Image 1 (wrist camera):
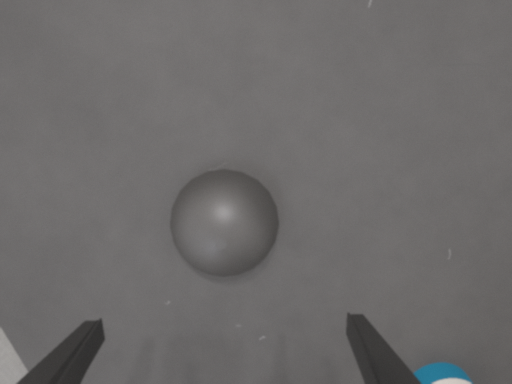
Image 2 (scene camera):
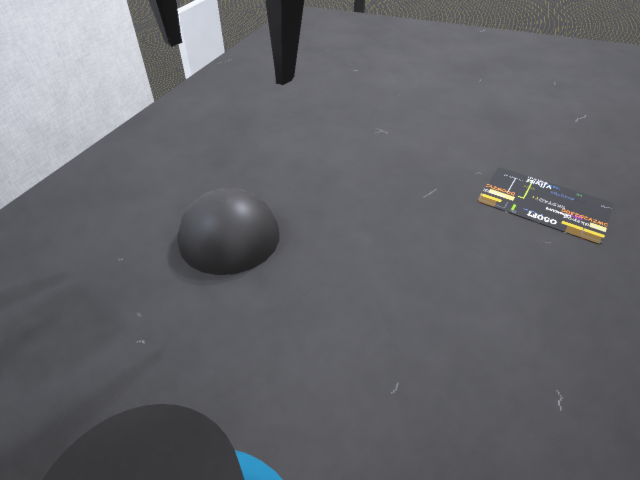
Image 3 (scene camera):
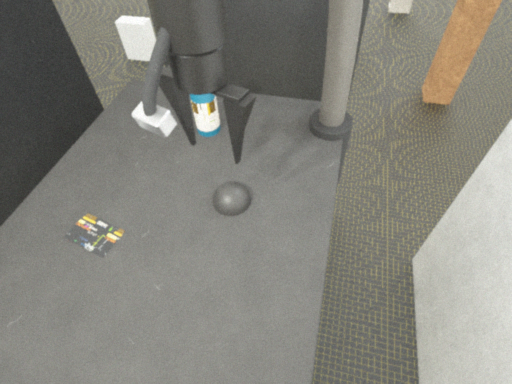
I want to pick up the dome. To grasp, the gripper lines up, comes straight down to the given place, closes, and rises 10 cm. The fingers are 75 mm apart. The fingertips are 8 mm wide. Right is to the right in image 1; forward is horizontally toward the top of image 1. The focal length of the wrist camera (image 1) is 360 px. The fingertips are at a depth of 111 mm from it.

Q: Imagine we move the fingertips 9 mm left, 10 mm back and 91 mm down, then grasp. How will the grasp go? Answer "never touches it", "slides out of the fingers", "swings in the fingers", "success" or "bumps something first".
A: slides out of the fingers

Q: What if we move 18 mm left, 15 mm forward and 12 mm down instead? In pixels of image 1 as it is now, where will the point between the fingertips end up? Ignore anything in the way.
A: (172, 263)

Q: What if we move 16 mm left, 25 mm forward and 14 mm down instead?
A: (176, 233)

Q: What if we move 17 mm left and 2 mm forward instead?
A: (169, 319)
